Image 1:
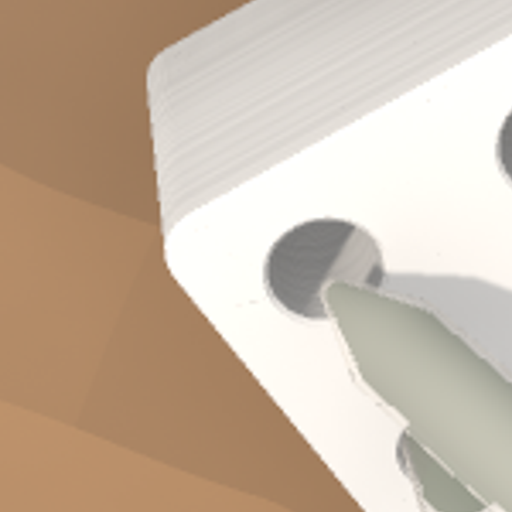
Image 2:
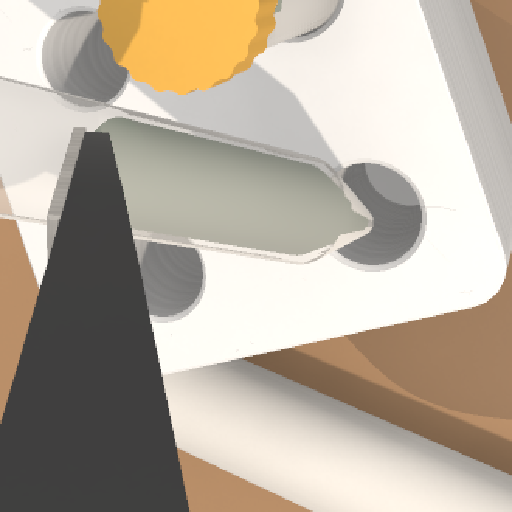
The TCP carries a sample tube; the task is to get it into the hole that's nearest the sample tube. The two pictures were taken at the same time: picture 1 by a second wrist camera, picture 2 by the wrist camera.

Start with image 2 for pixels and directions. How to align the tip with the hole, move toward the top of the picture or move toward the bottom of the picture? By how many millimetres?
0.0 mm
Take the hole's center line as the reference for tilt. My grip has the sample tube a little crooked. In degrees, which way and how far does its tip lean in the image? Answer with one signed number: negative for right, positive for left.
-28°
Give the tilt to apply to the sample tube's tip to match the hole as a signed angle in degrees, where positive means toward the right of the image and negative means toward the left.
-28°
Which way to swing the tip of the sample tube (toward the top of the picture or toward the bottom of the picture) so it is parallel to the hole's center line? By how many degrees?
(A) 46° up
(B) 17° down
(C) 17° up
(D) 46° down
C
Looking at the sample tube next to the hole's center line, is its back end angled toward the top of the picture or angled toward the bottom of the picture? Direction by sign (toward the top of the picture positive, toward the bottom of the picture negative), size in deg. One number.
17
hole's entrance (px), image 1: (327, 273)
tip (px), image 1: (331, 287)
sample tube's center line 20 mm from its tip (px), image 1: (422, 369)
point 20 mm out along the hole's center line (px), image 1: (346, 344)
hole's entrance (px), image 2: (367, 215)
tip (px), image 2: (362, 222)
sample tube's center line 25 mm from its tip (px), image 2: (251, 199)
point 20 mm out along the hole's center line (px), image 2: (341, 250)
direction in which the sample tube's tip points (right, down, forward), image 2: [0.74, 0.21, 0.64]
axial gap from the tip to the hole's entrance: 4.2 mm
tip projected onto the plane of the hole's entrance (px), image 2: (367, 215)
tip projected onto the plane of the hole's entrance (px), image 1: (327, 273)
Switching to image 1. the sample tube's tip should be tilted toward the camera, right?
no
